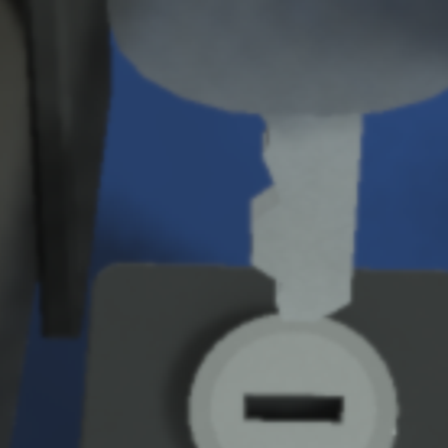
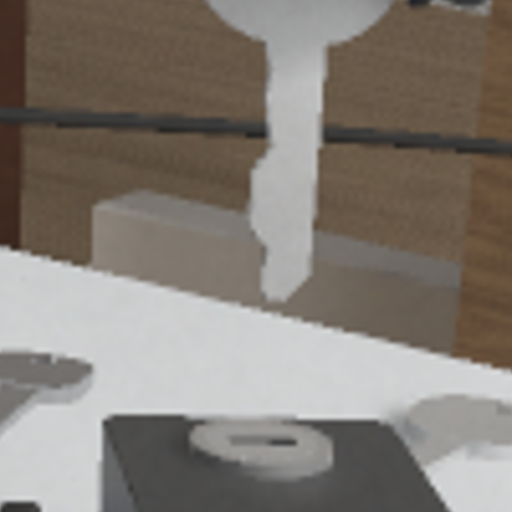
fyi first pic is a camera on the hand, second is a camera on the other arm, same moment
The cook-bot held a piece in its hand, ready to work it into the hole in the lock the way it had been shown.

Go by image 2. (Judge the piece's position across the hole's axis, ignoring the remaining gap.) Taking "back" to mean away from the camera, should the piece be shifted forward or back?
forward
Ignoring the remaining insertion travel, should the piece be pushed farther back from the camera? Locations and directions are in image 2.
No.
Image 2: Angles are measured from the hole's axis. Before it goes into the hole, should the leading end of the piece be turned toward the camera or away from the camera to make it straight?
away
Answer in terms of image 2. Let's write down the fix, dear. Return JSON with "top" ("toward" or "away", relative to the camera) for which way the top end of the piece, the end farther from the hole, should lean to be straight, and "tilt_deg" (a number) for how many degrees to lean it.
{"top": "toward", "tilt_deg": 4}
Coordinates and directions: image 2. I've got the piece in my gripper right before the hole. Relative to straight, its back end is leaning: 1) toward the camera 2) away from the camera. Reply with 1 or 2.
2
